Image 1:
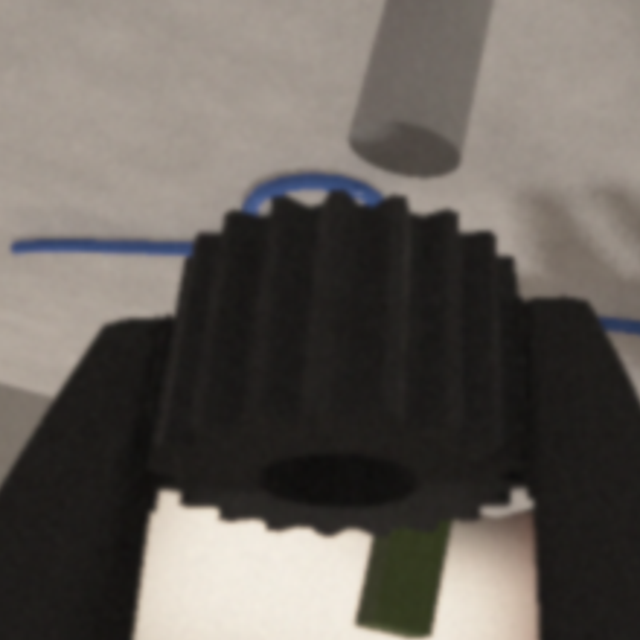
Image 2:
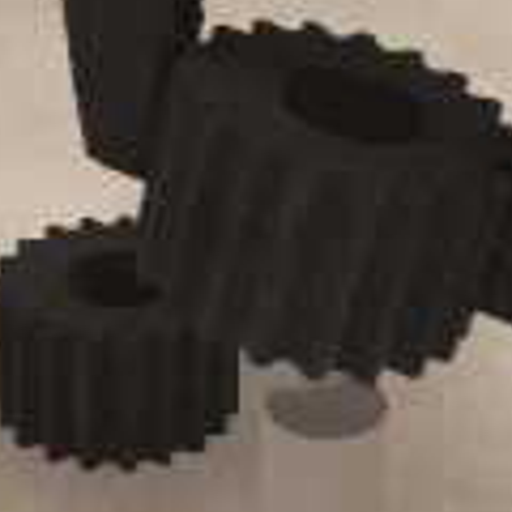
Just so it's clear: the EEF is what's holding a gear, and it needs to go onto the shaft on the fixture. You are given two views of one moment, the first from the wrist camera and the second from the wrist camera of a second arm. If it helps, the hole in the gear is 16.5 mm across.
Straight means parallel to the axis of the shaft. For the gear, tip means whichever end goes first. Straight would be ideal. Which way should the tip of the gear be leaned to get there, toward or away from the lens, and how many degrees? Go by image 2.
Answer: Away from the lens, 2°
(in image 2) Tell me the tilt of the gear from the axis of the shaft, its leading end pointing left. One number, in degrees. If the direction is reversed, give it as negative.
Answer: 12
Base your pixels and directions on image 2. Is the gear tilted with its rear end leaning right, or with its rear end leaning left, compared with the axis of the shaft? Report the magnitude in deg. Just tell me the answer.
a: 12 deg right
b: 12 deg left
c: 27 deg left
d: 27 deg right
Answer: a
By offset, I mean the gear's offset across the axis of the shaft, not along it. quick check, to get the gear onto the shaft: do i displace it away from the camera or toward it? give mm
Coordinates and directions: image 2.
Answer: away from the camera, 0.9 mm
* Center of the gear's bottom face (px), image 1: [353, 279]
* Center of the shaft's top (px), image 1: [404, 150]
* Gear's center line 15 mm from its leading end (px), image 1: [344, 408]
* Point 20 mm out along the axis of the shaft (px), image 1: [366, 308]
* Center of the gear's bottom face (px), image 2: [300, 285]
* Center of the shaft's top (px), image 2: [326, 403]
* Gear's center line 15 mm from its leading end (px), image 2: [334, 167]
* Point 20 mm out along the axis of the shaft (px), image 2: [332, 252]
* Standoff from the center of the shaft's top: 16.2 mm
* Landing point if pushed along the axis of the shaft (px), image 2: [296, 407]
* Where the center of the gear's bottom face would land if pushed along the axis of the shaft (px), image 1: [383, 155]
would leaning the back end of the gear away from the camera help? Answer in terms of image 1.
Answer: yes
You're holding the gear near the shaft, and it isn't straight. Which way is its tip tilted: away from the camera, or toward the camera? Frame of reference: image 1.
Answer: away
